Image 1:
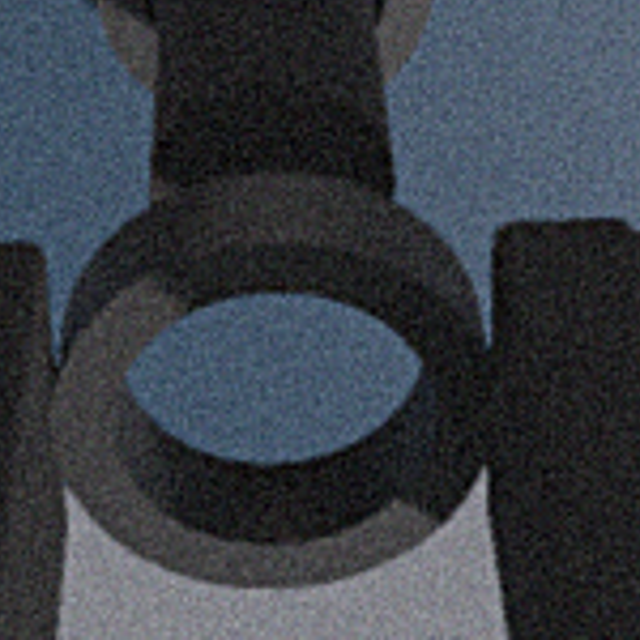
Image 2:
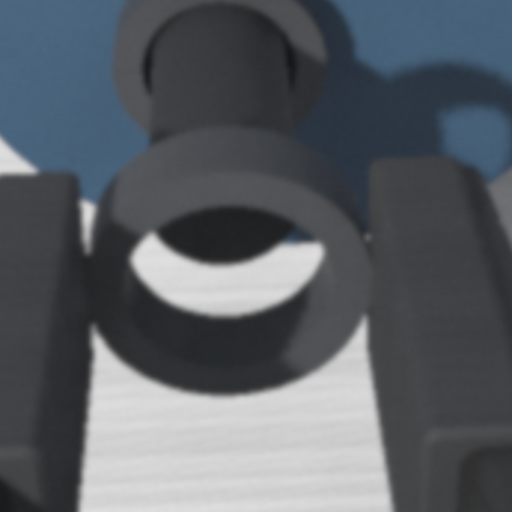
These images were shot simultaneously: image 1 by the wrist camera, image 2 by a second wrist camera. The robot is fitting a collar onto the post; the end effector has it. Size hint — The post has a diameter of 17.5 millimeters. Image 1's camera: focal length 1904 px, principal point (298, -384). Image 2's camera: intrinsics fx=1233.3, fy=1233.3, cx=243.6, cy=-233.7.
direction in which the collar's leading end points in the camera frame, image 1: [-0.03, -0.36, 0.93]
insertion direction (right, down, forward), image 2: [-0.03, -0.36, 0.93]
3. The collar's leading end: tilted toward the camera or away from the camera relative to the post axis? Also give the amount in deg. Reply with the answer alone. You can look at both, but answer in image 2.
0°
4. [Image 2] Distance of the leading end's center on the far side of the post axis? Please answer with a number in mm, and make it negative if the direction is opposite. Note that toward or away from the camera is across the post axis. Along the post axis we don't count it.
-5
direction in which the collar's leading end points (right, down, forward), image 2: [-0.03, -0.36, 0.93]
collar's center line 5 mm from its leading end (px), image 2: (228, 274)
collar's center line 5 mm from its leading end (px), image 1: (274, 400)
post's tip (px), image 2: (223, 205)
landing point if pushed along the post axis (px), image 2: (225, 171)
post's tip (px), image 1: (272, 187)
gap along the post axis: 10 mm
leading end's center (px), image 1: (272, 344)
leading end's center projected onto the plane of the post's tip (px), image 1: (269, 240)
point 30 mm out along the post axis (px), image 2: (229, 438)
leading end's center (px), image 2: (227, 237)
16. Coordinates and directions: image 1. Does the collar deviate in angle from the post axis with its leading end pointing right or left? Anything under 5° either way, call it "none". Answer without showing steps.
none
